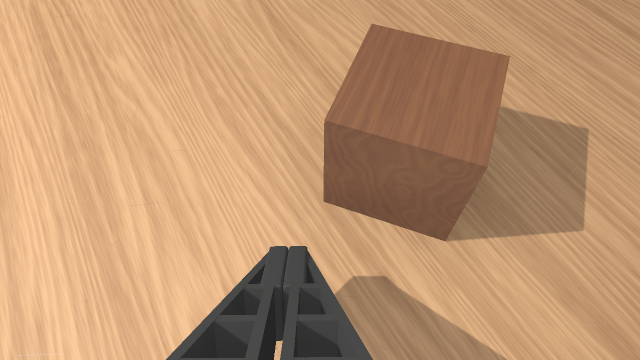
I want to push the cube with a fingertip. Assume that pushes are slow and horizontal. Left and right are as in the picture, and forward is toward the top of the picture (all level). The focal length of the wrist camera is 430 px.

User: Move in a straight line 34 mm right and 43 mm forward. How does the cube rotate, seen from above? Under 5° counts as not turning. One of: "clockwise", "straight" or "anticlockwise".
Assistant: straight

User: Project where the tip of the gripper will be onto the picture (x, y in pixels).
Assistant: [381, 165]

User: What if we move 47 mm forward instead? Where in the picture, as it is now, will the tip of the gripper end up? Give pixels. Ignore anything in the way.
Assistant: [293, 156]

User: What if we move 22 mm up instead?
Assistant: [284, 242]

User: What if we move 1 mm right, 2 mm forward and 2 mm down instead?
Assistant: [292, 265]

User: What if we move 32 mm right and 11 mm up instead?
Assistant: [387, 257]

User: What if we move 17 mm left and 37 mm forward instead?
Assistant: [248, 178]

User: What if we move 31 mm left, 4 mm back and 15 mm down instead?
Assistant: [206, 296]
